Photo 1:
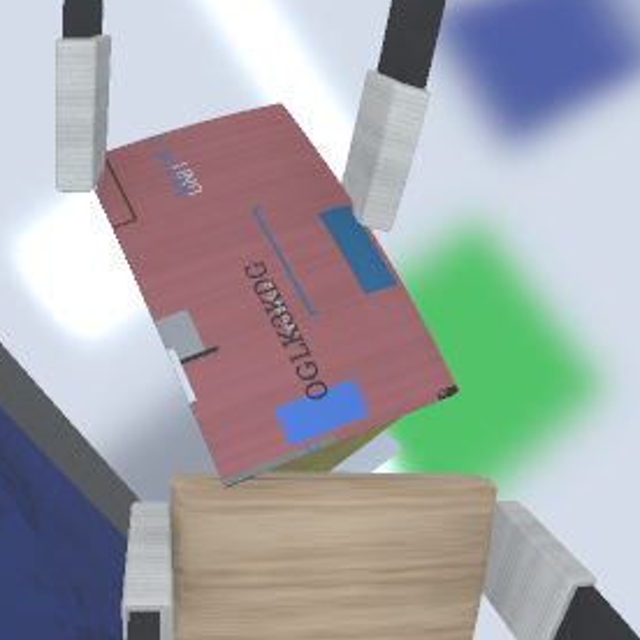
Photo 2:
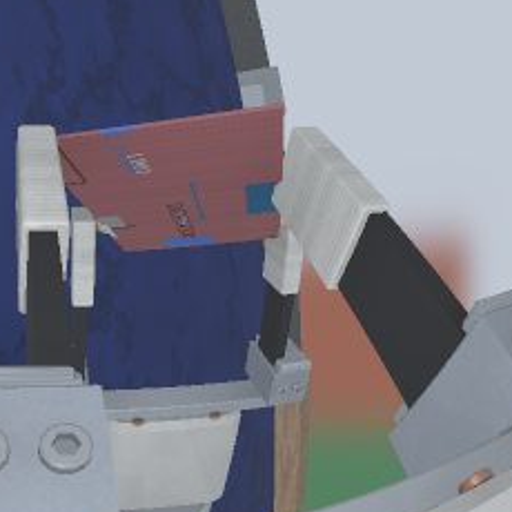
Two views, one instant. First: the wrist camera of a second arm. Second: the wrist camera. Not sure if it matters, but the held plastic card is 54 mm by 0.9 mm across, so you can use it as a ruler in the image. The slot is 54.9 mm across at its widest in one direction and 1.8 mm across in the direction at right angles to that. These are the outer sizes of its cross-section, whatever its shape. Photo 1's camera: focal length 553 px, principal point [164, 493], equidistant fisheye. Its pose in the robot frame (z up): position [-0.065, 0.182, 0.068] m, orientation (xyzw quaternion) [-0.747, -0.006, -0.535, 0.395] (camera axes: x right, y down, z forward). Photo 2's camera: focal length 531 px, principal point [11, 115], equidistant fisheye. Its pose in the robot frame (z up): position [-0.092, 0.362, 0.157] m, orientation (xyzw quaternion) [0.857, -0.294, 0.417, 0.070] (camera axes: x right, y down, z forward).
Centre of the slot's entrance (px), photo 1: [334, 478]
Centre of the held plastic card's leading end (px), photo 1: [351, 437]
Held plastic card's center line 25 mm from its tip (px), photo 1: [298, 326]
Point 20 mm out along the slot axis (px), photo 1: [338, 384]
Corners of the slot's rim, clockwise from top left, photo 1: [210, 477], [441, 478], [445, 480], [210, 479]
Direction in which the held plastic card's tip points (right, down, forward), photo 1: [0.37, 0.92, -0.14]
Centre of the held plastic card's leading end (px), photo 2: [201, 244]
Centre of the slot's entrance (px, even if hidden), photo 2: [193, 218]
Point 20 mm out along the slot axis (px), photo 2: [209, 218]
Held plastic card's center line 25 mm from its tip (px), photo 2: [191, 221]
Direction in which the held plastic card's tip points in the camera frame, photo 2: [0.43, 0.49, 0.76]
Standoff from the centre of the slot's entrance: 10.0 mm
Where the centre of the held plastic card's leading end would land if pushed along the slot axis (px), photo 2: [193, 243]
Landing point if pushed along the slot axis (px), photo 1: [348, 487]
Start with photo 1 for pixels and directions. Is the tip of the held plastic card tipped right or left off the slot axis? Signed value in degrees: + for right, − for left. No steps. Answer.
27
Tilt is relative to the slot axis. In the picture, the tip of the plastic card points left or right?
right
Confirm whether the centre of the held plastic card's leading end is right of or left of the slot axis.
Right
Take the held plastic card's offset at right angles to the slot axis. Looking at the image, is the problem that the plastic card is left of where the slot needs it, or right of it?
It's right of it.
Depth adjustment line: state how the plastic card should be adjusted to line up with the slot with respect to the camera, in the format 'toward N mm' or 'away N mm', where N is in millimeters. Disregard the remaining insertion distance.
away 8.5 mm
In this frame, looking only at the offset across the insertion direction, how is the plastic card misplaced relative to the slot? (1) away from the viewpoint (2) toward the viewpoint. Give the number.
2
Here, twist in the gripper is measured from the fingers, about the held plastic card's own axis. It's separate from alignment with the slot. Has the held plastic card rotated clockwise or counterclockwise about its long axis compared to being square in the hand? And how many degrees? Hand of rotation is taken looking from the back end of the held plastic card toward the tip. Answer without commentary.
6 deg clockwise
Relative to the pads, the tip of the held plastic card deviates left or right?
Right
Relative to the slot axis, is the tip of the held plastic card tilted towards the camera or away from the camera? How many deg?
13 deg towards
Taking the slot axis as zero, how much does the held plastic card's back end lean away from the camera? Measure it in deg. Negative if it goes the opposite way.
13
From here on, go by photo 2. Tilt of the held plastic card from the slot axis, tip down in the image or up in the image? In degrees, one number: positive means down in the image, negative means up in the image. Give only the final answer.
17
